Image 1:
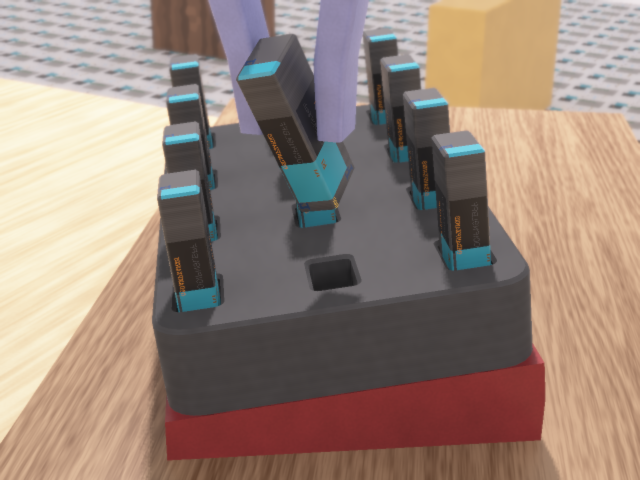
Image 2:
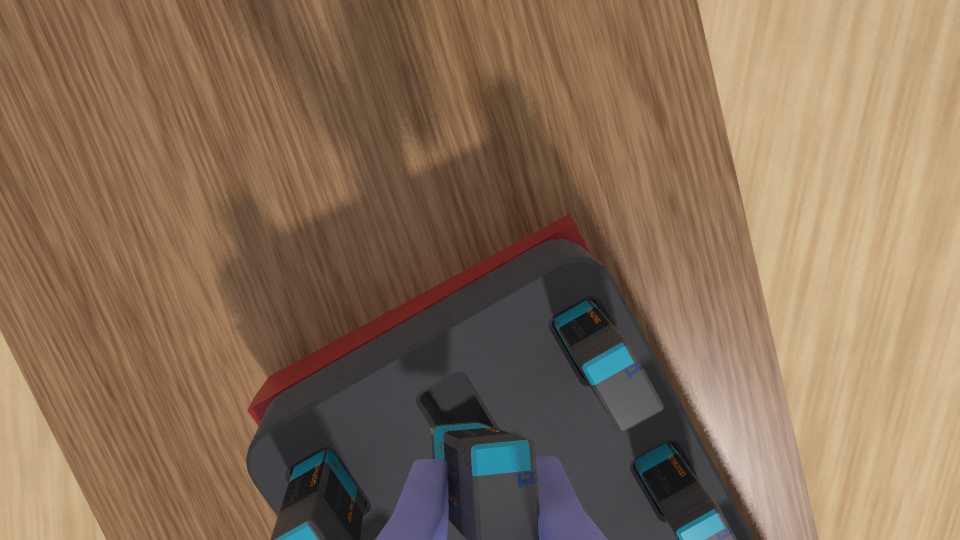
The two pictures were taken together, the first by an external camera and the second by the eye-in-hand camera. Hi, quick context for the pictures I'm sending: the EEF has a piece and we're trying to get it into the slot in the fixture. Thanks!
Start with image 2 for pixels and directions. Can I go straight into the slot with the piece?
No. Swing the piece's tail end 10 degrees left and 18 degrees farther from the camera, pivoting on its tip. Turn it 29 degrees counterclockwise, as seen from its tail end. Move the piece 1.6 mm right and 0.8 mm closer to the camera. Then guide it straight in.
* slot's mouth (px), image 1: (332, 271)
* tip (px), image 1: (328, 190)
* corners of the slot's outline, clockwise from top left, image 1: (307, 261), (349, 254), (358, 283), (314, 290)
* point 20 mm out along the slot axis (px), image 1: (324, 204)
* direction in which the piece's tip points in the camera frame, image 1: [0.36, 0.73, 0.59]
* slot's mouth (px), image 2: (458, 416)
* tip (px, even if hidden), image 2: (457, 464)
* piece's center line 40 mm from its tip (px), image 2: (502, 493)
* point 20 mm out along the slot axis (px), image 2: (463, 452)
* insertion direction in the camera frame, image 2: [-0.09, -0.22, 0.97]
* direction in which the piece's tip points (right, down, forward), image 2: [-0.22, 0.11, 0.97]
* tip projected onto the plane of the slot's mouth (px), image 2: (452, 420)
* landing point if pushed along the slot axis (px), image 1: (338, 270)

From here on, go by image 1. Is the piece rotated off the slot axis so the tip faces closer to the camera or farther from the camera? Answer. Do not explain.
farther

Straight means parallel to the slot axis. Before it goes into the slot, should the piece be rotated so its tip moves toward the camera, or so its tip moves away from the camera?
It should be rotated so its tip moves toward the camera.
